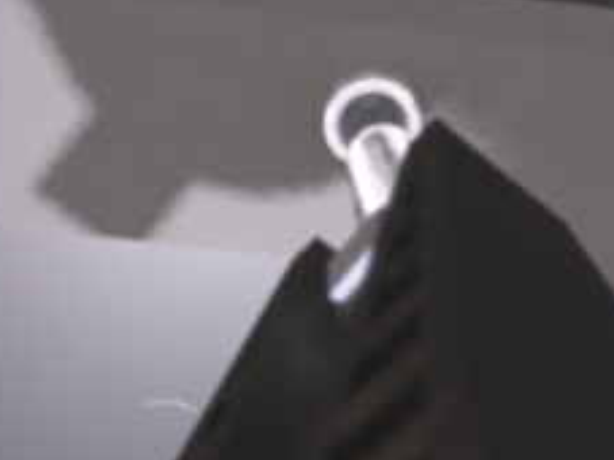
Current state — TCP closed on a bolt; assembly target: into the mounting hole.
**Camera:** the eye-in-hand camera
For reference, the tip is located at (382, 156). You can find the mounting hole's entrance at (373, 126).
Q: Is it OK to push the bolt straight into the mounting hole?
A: Yes. It's lined up and straight, so slide it straight in.
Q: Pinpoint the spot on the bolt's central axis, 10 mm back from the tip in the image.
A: (389, 189)
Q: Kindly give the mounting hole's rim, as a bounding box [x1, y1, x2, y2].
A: [336, 91, 409, 160]
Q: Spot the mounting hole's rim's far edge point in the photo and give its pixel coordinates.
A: (379, 159)
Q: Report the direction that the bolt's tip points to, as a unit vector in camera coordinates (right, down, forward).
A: [-0.05, -0.36, 0.93]
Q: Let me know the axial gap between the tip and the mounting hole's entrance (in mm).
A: 11.6
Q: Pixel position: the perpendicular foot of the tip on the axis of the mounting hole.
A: (379, 159)
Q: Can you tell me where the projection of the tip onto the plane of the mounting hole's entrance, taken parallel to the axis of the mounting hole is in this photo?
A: (375, 123)
